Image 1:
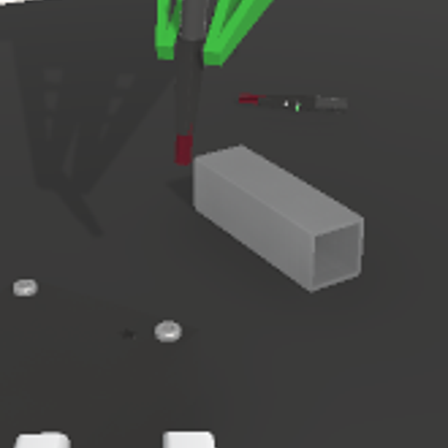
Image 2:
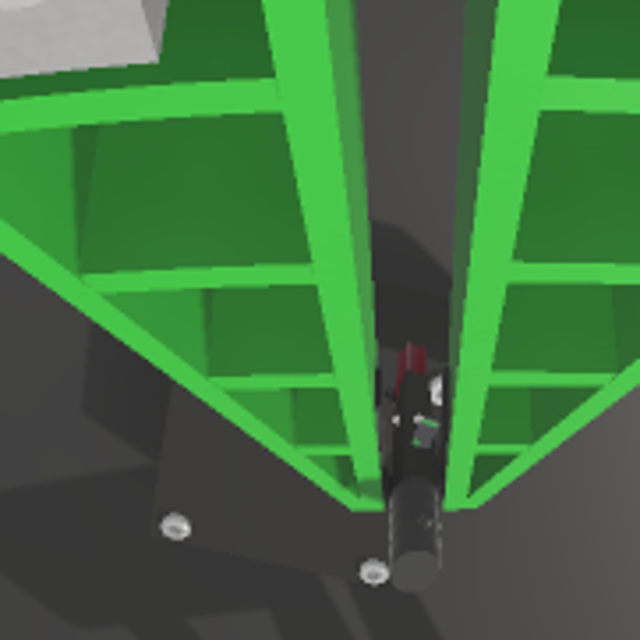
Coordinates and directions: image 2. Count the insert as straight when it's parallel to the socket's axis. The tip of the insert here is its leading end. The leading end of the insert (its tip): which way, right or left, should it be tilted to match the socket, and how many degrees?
Right, 4°

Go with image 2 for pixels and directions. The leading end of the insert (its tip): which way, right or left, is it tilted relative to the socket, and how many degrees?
Left, 4°

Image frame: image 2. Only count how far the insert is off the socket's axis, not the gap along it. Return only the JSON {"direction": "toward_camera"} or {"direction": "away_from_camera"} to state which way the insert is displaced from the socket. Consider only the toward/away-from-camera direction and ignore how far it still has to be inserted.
{"direction": "toward_camera"}

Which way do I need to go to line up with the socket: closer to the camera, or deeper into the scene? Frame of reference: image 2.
Deeper into the scene.

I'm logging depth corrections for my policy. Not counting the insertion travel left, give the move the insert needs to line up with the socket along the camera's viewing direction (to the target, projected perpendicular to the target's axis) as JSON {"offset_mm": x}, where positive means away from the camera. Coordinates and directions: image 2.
{"offset_mm": 34}

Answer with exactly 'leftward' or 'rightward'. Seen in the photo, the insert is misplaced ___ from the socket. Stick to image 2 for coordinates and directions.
rightward

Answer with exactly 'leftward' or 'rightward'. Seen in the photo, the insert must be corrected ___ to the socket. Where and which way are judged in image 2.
leftward

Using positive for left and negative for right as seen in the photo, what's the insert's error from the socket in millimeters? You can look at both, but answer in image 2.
-2 mm

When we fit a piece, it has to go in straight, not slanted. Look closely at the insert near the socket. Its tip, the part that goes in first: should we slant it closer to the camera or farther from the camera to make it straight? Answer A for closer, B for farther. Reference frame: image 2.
A

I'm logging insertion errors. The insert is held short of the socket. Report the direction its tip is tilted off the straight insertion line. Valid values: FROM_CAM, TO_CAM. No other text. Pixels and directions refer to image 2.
FROM_CAM

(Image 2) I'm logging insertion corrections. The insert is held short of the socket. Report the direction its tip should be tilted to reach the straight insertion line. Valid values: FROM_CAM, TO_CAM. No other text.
TO_CAM
